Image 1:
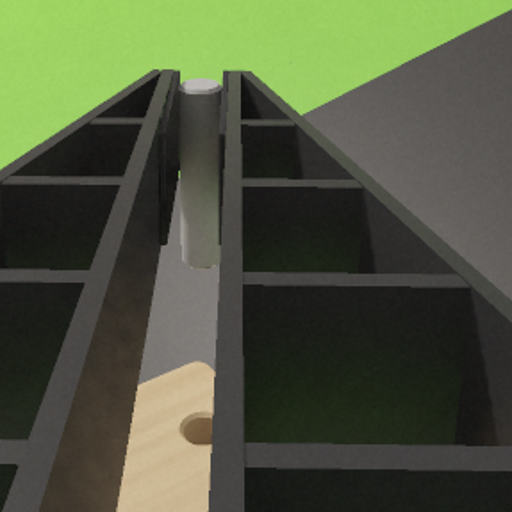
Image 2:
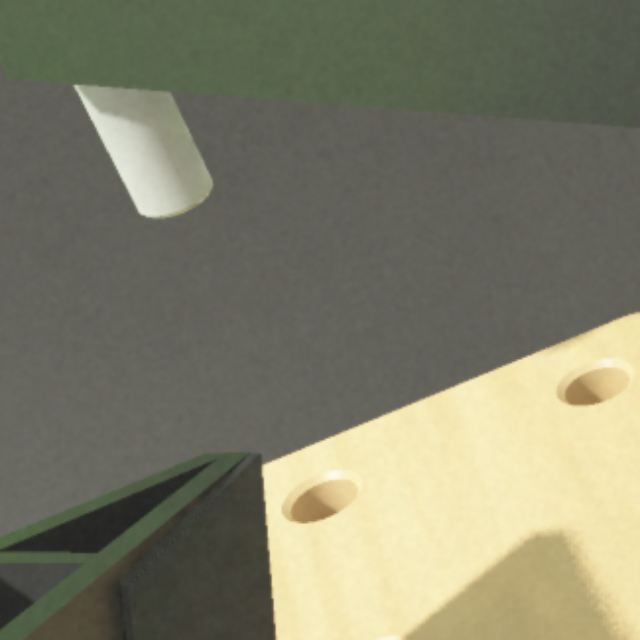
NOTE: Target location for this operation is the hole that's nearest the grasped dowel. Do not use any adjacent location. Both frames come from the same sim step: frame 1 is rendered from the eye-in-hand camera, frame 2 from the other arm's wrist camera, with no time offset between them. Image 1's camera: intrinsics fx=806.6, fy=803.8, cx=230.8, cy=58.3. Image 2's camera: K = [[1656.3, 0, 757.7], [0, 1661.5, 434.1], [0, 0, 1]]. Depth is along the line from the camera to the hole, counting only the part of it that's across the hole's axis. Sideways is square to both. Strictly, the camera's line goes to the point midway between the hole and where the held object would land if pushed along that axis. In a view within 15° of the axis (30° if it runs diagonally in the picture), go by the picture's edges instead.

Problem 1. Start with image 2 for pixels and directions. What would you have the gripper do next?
It's lined up and straight, so guide it straight in.
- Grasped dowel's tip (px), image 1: (202, 259)
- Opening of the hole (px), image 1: (202, 428)
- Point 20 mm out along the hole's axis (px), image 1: (202, 336)
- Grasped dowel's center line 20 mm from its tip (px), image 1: (201, 154)
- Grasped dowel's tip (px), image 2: (178, 201)
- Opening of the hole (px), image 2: (321, 495)
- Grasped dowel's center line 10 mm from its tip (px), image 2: (130, 104)
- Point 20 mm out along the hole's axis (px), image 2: (245, 339)
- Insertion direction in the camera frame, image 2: [0.23, 0.79, 0.57]
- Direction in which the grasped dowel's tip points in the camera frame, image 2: [0.23, 0.78, 0.58]
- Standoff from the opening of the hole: 35.6 mm
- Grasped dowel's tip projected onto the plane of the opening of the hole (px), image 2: (322, 495)
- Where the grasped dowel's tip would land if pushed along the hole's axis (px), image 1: (202, 428)
